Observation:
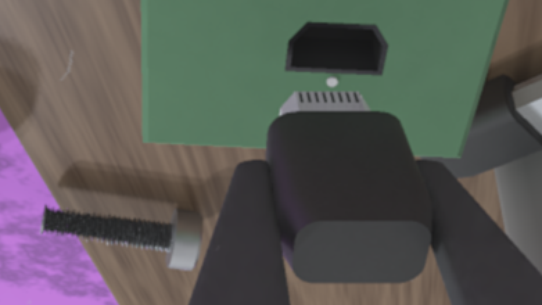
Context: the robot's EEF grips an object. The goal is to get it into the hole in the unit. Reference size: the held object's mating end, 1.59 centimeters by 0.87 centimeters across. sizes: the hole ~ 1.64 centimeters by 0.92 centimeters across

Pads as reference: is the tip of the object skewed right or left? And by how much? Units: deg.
0.0 degrees
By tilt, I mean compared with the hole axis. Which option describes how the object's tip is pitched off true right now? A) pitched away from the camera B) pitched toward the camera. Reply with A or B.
A
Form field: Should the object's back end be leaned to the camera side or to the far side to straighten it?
The back end should be leaned 4.9° to the far side.
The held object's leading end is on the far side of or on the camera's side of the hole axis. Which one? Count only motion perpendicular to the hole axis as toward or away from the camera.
Far side
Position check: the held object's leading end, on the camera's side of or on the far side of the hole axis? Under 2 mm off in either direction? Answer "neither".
Far side
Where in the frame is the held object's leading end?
[324, 111]
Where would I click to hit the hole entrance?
[337, 48]
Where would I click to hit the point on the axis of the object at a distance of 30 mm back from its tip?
[352, 220]
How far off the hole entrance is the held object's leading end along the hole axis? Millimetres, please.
11.7 mm
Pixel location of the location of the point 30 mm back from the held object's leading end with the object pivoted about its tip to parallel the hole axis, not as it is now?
[338, 234]
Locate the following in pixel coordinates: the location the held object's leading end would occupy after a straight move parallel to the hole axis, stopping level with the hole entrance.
[319, 73]
